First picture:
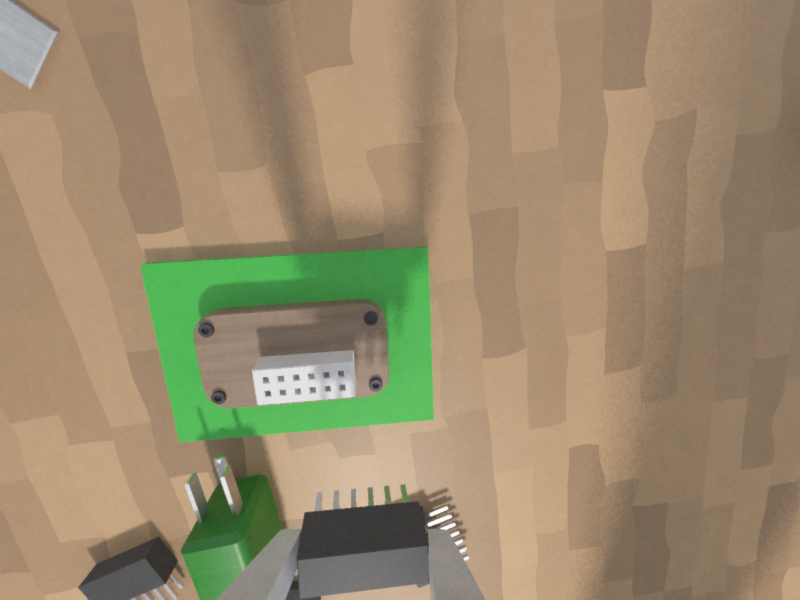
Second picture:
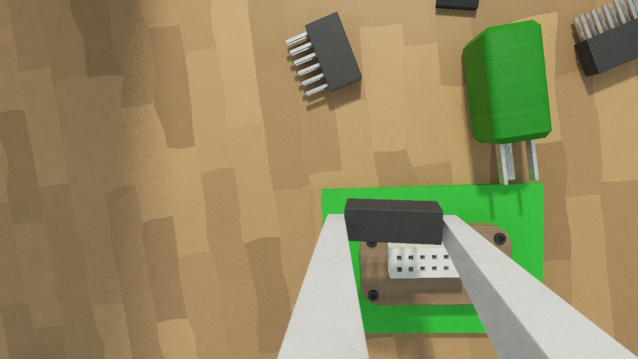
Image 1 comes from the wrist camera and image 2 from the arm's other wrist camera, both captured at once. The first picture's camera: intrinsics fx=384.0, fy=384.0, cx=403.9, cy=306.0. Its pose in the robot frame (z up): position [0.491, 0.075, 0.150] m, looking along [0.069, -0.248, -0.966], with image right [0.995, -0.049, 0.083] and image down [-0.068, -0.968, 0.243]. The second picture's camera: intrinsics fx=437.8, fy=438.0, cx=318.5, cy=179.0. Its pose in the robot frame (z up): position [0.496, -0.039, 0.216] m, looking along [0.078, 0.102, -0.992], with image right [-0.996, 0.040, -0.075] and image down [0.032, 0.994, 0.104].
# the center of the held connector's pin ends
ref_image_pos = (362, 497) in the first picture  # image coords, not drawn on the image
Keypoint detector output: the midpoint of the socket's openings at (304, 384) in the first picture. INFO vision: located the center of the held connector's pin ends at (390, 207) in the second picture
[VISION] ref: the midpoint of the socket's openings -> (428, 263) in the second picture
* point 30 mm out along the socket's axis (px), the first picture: (285, 433)
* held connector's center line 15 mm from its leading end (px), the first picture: (363, 534)
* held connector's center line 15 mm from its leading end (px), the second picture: (391, 217)
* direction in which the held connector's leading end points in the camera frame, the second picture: [0.13, -0.16, 0.98]
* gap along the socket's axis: 22.5 mm
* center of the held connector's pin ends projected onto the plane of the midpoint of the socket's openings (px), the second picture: (385, 198)
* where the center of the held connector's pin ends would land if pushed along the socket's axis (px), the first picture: (363, 453)
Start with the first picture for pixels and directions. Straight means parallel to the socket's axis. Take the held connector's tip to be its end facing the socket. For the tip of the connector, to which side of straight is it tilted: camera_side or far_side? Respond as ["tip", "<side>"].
["tip", "far_side"]
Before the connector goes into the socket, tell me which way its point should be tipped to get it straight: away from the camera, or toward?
Toward
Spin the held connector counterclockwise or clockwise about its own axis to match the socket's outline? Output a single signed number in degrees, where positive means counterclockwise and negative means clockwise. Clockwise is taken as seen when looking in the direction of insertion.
3
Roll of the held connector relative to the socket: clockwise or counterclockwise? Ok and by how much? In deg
3° clockwise
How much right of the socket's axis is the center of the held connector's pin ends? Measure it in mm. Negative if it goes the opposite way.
24.6
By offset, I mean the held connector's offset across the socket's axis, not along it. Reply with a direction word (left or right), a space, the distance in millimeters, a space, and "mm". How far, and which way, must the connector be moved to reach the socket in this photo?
left 24.6 mm
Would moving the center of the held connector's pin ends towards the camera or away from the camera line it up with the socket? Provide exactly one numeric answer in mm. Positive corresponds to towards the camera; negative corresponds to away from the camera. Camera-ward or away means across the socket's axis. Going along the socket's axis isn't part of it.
23.8
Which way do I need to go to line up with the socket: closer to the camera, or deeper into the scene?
Closer to the camera.
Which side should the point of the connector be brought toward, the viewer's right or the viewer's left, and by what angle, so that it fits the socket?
The viewer's right, 2°
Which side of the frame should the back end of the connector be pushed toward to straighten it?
Left
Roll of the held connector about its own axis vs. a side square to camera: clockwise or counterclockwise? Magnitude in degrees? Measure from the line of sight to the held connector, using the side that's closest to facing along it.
1° clockwise
